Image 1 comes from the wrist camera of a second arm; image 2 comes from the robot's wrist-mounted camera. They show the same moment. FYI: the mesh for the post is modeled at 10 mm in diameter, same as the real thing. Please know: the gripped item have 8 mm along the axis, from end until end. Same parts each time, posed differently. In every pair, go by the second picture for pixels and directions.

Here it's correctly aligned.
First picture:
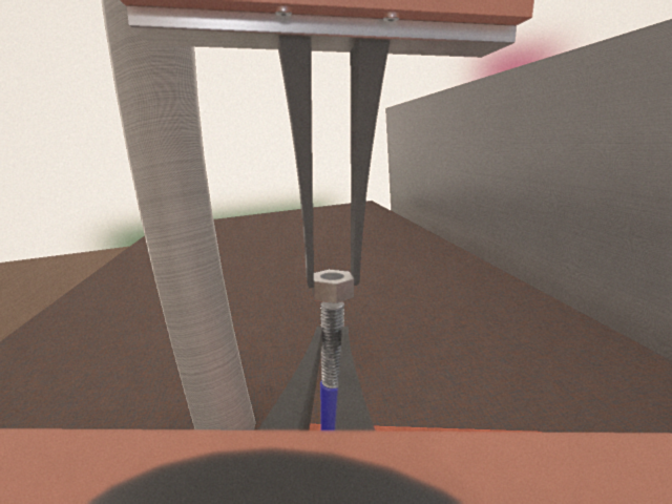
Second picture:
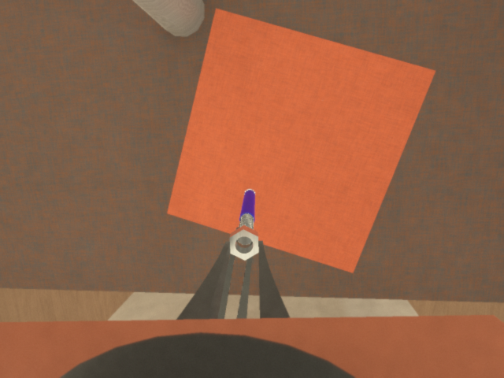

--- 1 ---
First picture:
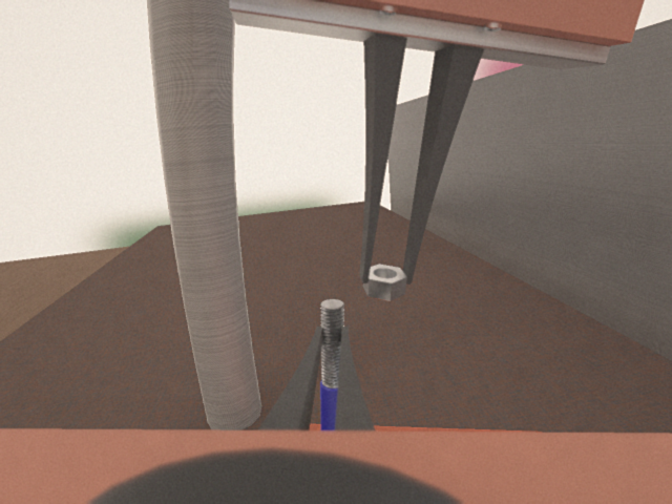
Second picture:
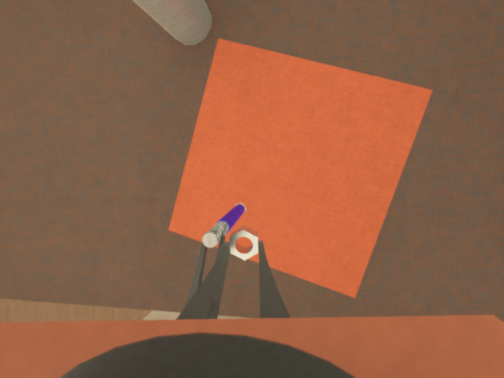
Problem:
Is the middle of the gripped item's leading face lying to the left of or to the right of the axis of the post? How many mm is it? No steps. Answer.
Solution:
right, 22 mm
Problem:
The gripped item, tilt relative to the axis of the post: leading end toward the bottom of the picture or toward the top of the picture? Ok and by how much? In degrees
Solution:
up, 8 deg
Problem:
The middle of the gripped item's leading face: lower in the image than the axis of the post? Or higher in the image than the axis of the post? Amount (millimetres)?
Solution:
higher, 2 mm

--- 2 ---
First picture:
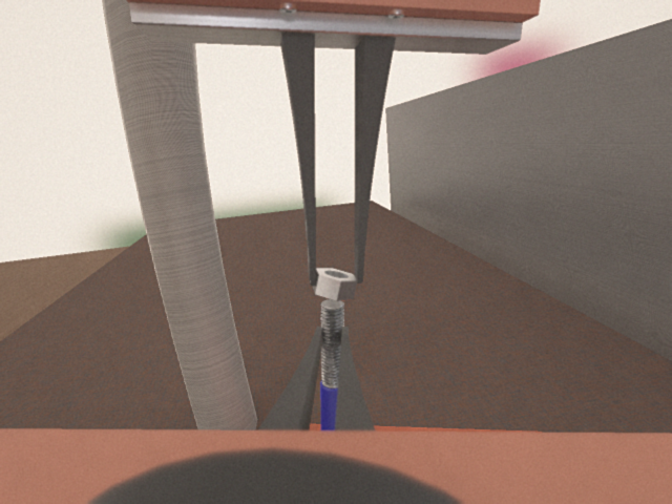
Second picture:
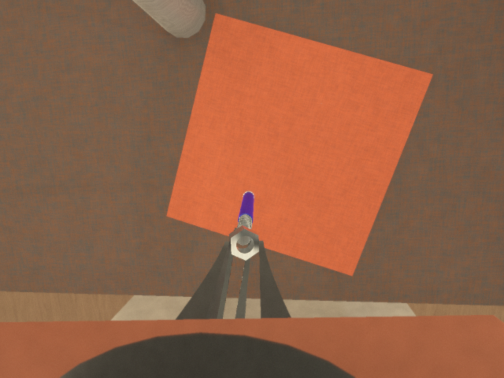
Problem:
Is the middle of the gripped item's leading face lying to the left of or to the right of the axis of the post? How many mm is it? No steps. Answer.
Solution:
0 mm
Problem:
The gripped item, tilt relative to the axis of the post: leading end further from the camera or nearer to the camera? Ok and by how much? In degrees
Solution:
further, 4 deg
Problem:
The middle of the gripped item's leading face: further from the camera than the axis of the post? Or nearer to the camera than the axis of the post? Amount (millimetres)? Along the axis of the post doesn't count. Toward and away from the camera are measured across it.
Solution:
0 mm

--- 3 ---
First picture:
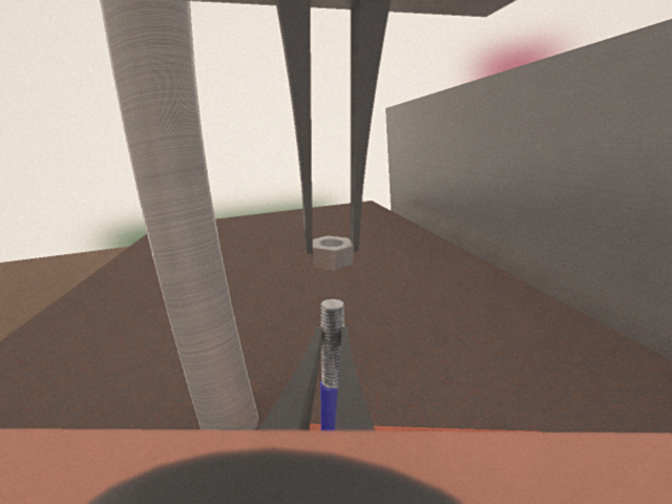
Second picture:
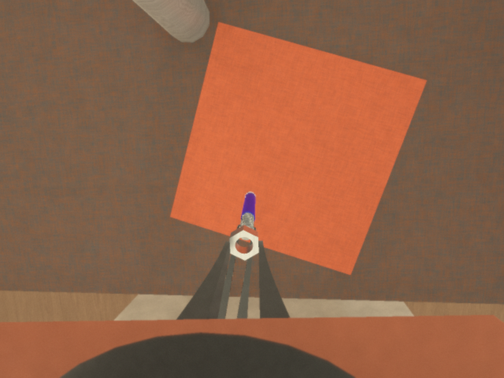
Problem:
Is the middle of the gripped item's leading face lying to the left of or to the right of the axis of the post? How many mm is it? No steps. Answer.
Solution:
0 mm
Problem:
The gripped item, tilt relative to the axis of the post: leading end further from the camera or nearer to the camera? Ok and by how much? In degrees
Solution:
nearer, 5 deg
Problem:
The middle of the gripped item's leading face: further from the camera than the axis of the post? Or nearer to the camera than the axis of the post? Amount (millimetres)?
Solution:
nearer, 2 mm
